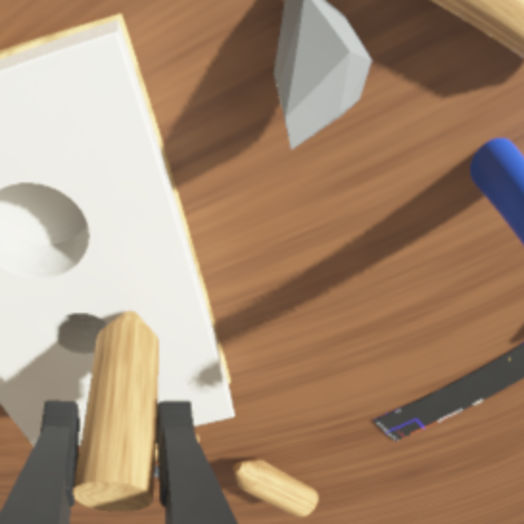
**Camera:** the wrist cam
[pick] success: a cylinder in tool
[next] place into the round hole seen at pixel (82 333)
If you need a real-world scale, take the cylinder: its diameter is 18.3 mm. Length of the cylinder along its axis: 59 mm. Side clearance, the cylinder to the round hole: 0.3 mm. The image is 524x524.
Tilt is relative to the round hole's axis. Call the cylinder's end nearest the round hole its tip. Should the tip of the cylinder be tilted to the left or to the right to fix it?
The tip should be tilted to the left.
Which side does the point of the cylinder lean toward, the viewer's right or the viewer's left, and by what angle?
The viewer's right, 4°
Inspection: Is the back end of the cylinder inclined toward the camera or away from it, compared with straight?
The back end is inclined 3° away from the camera.
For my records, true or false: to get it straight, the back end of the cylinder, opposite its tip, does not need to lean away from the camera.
True
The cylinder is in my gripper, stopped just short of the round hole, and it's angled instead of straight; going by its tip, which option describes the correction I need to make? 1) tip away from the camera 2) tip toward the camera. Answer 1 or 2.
1
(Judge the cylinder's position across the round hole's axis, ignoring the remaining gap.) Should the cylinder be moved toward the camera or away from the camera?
away from the camera
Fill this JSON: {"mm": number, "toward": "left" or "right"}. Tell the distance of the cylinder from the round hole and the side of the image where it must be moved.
{"mm": 15, "toward": "left"}
